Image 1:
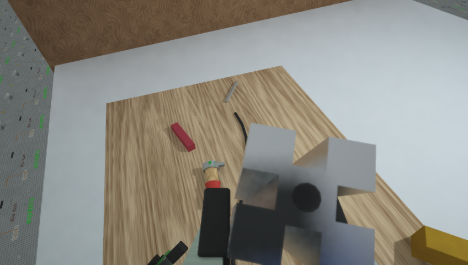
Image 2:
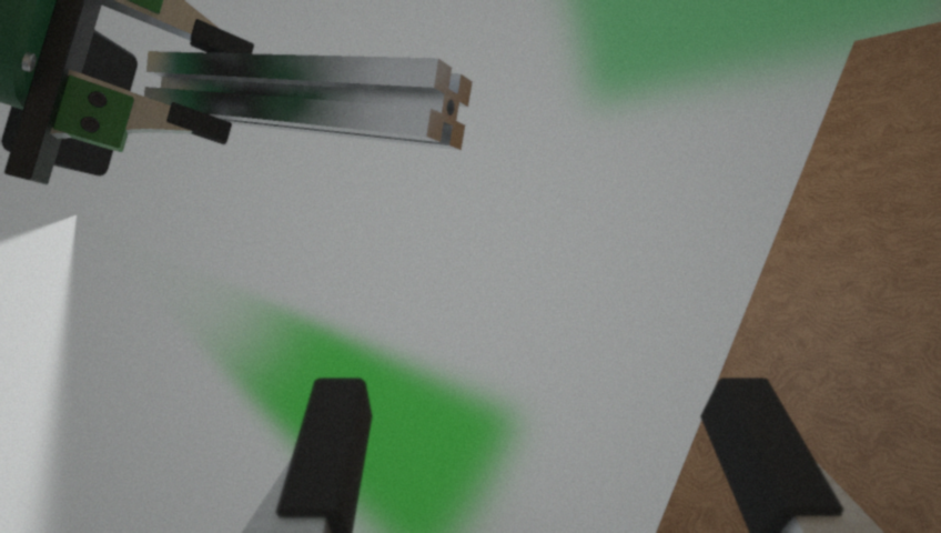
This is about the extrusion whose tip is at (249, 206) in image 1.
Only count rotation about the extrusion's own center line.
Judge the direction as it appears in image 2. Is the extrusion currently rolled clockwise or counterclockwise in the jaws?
counterclockwise
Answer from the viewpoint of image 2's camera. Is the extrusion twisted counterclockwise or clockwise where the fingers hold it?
counterclockwise
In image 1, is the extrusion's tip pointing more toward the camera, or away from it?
away
